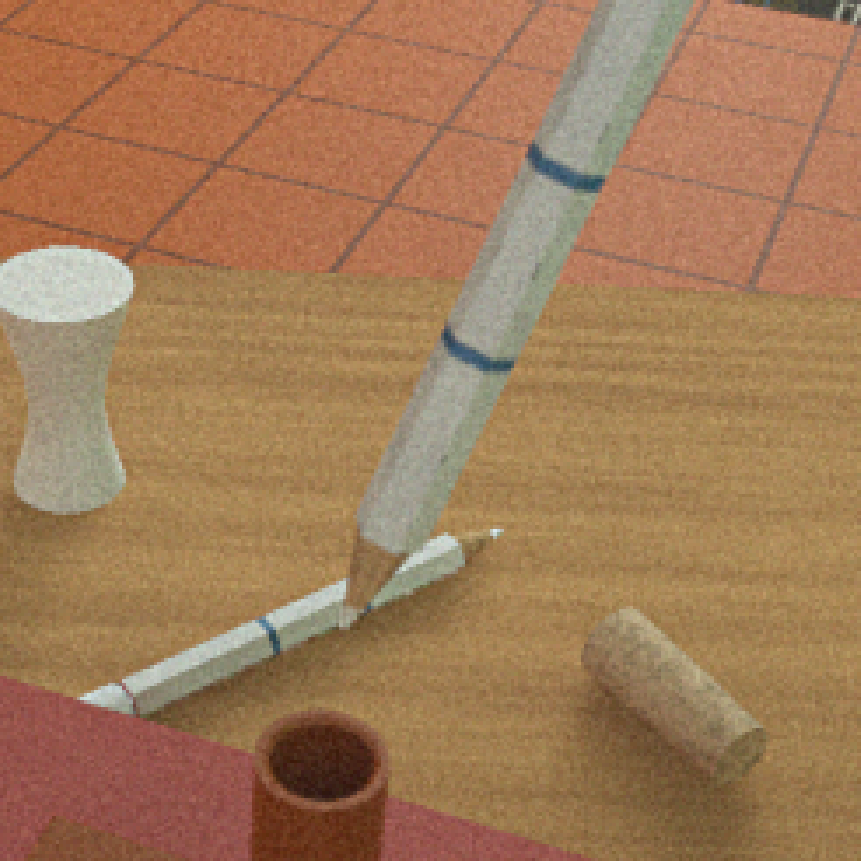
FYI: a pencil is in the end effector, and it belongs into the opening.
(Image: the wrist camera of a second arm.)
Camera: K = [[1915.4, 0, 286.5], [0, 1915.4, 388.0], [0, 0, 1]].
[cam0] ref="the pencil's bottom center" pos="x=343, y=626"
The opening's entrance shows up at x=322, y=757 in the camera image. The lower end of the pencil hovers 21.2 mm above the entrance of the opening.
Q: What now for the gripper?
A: Tilt the pencil's tail end 19 degrees to the left and 11 degrees toward the viewer, pivoting on its bottom. Then push it straight in.
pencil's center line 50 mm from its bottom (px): x=523, y=255
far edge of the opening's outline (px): x=325, y=720
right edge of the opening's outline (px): x=375, y=761
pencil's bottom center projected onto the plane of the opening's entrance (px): x=334, y=755
